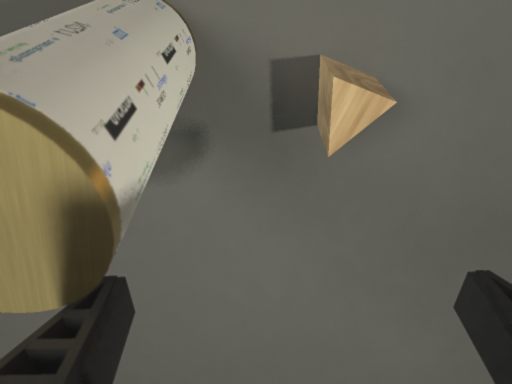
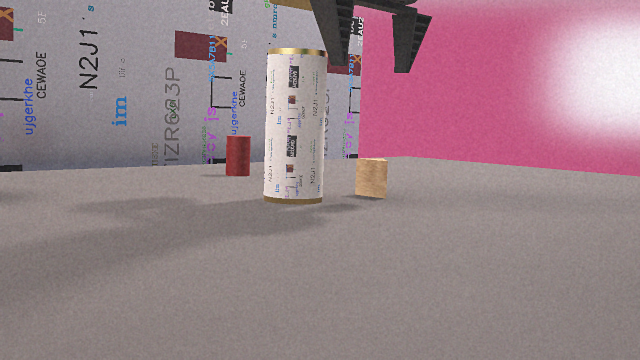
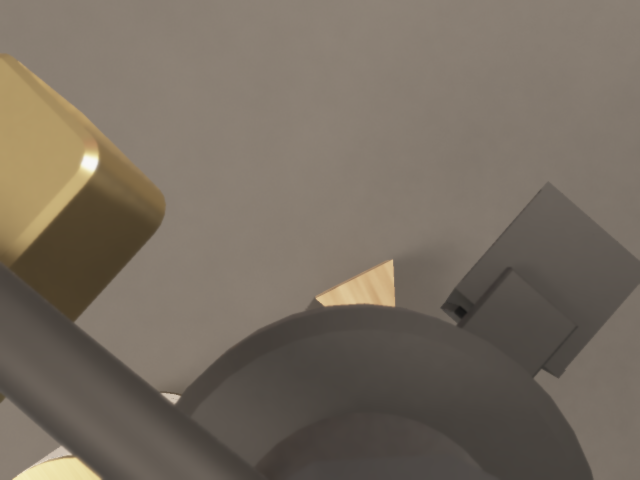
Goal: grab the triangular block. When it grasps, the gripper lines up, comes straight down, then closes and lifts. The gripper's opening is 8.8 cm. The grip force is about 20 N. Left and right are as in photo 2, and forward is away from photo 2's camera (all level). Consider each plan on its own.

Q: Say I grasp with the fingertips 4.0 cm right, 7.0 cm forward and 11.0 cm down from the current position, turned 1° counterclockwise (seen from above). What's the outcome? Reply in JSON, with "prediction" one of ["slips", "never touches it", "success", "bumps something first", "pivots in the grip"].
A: {"prediction": "bumps something first"}

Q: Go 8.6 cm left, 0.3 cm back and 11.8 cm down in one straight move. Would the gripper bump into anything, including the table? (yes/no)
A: yes

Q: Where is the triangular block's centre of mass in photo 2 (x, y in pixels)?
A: (374, 177)
